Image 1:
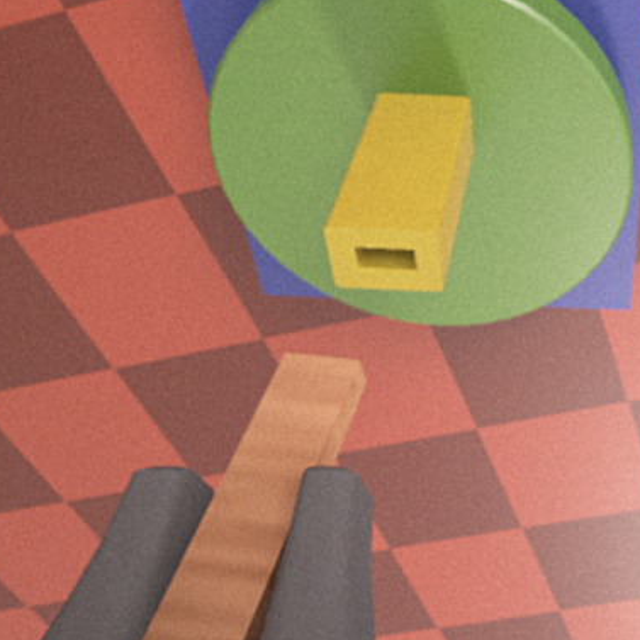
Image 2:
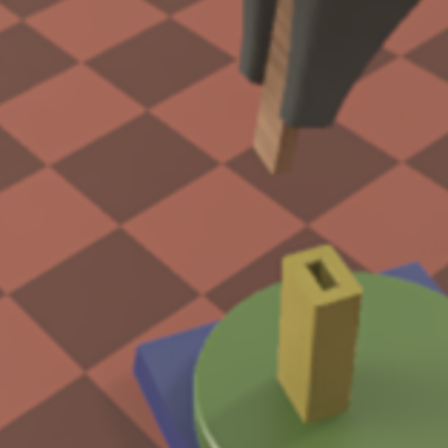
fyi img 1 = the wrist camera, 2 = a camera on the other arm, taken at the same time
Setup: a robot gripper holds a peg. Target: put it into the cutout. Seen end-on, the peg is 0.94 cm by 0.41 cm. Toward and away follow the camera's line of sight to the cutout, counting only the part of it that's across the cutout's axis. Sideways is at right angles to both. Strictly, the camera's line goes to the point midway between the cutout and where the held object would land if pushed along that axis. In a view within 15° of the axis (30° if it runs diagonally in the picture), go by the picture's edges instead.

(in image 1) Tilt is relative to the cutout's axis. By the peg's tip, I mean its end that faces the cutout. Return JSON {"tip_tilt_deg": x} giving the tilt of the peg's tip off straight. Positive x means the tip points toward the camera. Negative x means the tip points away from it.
{"tip_tilt_deg": 6.3}

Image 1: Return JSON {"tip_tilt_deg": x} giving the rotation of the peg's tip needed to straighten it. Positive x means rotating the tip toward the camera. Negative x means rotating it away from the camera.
{"tip_tilt_deg": -6.3}

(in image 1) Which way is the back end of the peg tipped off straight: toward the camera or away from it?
The back end is tipped away from the camera.

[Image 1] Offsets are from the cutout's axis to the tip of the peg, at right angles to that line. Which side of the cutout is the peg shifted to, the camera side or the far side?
The camera side, 13.5 mm.

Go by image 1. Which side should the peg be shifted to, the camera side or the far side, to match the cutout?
The far side, 13.5 mm.

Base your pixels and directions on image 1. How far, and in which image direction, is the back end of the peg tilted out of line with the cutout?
4.7° to the left

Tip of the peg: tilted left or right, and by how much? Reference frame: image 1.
Right by 4.7°
